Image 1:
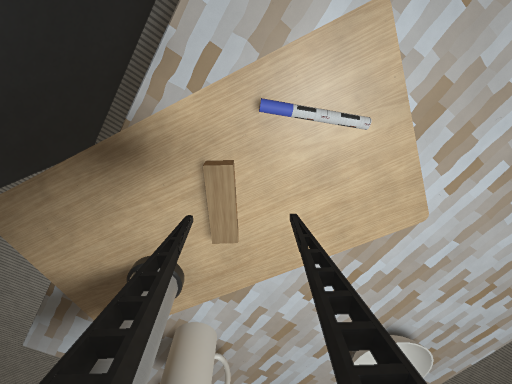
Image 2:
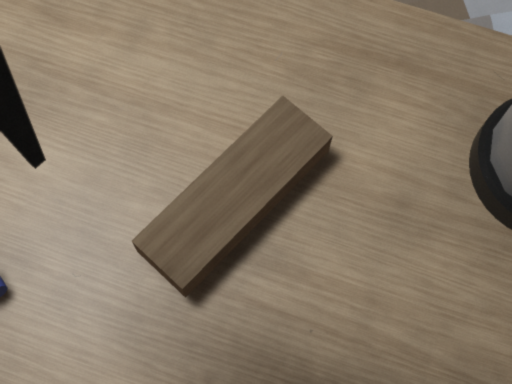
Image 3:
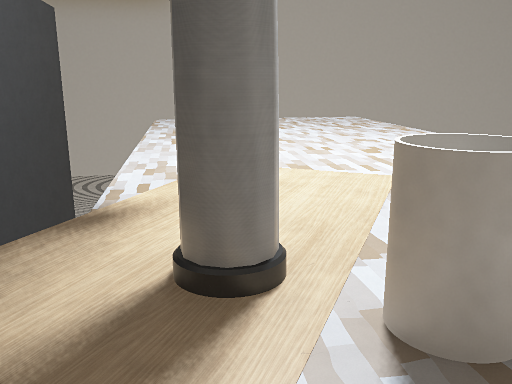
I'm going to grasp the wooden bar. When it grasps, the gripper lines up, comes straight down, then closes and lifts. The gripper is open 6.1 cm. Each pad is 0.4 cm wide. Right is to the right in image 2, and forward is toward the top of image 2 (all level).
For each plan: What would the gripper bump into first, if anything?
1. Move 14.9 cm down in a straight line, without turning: Nothing
